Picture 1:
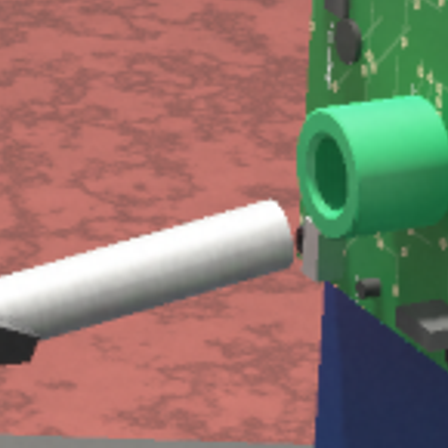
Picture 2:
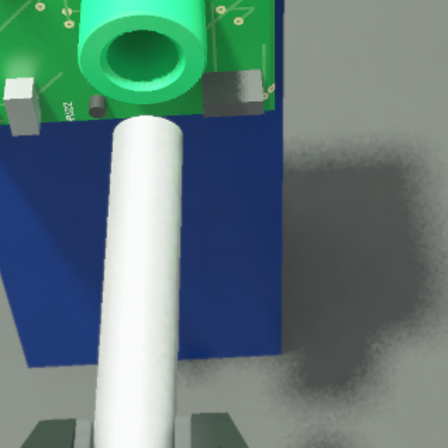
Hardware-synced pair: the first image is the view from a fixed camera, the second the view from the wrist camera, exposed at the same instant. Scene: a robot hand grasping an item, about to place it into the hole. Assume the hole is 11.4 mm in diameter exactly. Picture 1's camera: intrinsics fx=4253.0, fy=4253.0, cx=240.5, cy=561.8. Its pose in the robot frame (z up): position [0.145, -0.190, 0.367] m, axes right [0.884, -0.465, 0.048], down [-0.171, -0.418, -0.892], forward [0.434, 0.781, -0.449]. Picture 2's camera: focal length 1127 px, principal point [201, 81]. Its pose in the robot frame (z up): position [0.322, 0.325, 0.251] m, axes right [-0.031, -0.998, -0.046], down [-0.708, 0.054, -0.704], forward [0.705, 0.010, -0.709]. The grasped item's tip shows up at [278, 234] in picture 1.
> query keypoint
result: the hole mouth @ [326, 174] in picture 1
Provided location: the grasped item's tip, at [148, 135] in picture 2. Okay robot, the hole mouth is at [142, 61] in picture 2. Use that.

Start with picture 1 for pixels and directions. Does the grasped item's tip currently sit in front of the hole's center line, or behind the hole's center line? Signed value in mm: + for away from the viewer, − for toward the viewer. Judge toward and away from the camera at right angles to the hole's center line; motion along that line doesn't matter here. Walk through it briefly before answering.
Picture 1: tip at [278, 234], hole at [326, 174]
Picture 2: tip at [148, 135], hole at [142, 61]
Let g be the gap along the axis, d the offset away from picture 1's camera, and s the offset downward in picture 1
s ≈ 7.8 mm
In picture 1 it looks 8.6 mm out along the axis: 0.88 g + 0.47 d = 8.6
In picture 2 it looks 1.0 mm across the axis (right is positive): -0.87 d + 0.5 s = 1.0
Solving: g = 8.0 mm, d = 3.3 mm
So: +3.3
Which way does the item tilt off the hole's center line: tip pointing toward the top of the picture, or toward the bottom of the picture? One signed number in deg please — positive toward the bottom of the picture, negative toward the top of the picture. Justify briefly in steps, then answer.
Tip at [278, 234]
30 mm back along its center line: [99, 286]
If it were straight, that would be at [102, 261]
The difference has a component of 24.2 px toward the bottom of the picture
At about 6.67 px/mm, that's 24.2 / 6.67 = 3.6 mm
Its tail end leans asin(3.6 / 30) = 7° that way, so its tip points toward the top of the picture
So: -7
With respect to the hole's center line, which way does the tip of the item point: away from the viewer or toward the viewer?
Toward
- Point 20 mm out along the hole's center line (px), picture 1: [210, 192]
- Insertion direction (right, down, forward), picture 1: [0.88, -0.17, 0.43]
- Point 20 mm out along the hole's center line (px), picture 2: [141, 157]
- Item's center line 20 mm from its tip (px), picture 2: [143, 250]
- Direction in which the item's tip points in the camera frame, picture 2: [0.01, -0.81, 0.59]
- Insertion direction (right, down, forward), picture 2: [-0.03, -0.71, 0.71]
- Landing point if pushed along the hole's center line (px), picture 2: [148, 98]
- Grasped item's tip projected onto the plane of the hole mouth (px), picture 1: [323, 227]
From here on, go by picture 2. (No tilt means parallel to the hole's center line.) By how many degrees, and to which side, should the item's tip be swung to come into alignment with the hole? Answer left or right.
2 degrees, left
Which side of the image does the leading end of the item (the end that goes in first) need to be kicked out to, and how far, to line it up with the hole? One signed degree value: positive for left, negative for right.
2°
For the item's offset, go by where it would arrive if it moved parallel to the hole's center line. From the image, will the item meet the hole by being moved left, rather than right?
Yes
